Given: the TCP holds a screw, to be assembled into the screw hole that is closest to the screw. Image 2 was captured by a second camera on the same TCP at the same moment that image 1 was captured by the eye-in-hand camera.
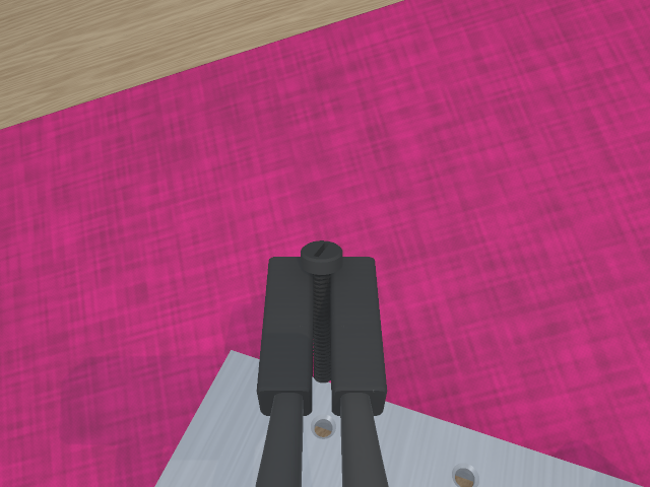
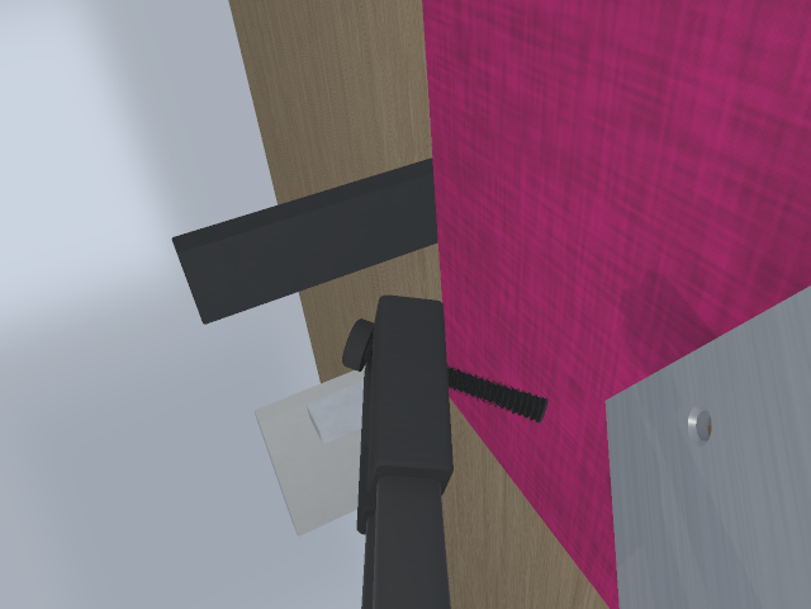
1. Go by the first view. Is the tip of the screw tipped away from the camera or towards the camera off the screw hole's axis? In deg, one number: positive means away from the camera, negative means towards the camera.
-18
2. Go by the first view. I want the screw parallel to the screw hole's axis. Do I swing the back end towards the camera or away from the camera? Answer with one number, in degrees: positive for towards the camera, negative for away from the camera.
18
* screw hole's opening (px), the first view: (323, 426)
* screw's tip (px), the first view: (323, 377)
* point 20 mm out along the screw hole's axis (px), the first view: (323, 395)
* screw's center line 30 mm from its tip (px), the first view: (321, 278)
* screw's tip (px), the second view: (543, 411)
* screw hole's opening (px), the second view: (699, 425)
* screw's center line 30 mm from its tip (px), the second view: (388, 355)
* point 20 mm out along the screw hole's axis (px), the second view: (596, 415)
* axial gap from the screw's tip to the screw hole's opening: 30.1 mm
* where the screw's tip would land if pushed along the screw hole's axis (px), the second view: (699, 426)
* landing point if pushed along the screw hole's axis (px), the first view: (322, 426)
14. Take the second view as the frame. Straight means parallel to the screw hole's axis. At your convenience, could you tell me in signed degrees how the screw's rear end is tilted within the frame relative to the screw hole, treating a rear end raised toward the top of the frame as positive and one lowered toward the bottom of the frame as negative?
+14°
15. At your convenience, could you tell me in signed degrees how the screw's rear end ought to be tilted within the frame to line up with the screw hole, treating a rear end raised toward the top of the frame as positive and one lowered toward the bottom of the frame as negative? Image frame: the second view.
-14°
